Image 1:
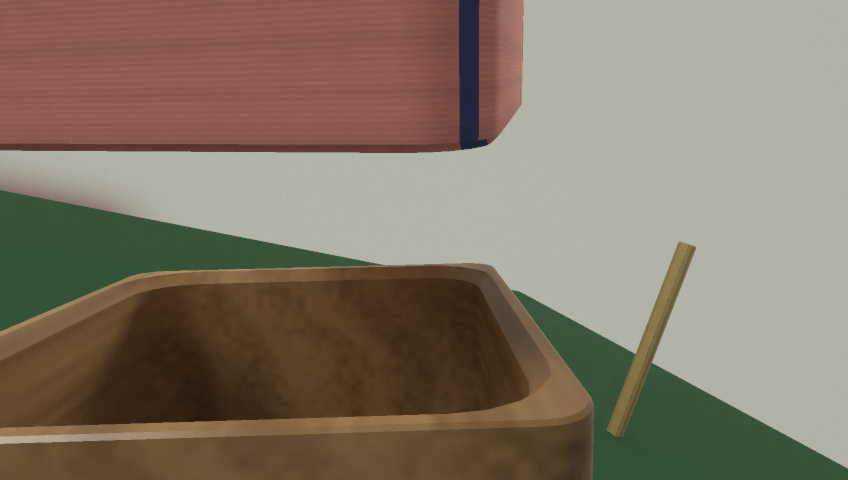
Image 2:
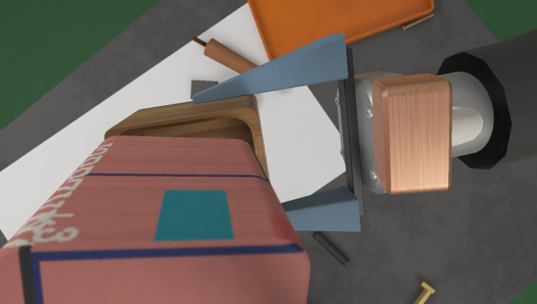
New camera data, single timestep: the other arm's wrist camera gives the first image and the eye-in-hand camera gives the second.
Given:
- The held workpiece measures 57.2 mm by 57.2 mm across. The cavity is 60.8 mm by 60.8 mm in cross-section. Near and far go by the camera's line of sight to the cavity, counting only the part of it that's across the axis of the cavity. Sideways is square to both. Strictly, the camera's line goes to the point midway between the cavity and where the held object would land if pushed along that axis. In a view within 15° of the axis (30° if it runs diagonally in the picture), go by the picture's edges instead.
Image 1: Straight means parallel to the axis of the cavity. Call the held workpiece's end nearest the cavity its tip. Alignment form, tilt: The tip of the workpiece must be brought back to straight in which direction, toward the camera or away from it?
The tip must be brought back 8° toward the camera.

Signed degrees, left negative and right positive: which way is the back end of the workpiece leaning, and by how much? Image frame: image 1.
-2°

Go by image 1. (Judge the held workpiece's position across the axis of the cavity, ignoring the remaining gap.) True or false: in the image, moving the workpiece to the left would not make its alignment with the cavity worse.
True

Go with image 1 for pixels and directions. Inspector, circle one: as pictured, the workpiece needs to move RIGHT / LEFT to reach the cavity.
Left
